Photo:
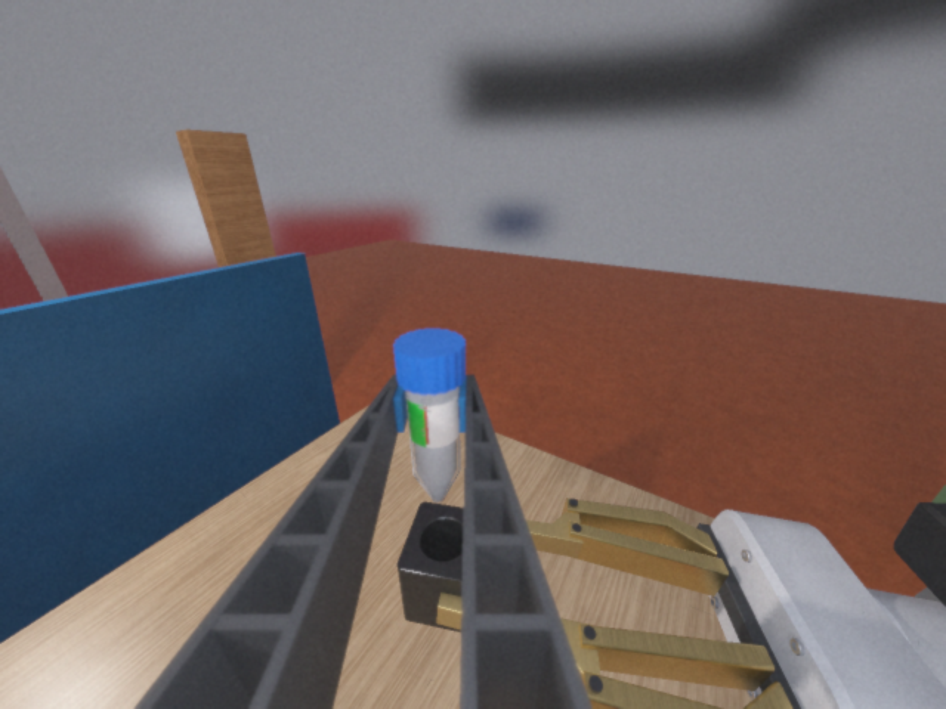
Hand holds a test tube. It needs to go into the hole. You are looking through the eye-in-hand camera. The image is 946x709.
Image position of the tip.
(438, 498)
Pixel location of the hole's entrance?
(444, 537)
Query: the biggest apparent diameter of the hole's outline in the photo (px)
48 px
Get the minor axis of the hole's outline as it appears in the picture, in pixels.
42 px
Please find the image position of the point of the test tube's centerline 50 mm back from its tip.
(432, 395)
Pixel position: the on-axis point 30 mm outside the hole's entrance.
(441, 486)
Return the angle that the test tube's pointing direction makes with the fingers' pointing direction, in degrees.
90°
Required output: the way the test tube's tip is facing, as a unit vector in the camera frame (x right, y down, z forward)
[0.00, 0.89, 0.45]
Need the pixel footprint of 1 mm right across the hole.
2.3
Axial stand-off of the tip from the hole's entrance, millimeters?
21.4 mm
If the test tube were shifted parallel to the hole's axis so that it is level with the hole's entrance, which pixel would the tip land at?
(440, 534)
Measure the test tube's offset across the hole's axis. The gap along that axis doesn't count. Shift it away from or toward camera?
Toward
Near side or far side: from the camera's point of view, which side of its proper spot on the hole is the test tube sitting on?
Far side
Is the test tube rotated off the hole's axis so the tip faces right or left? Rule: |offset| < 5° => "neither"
neither
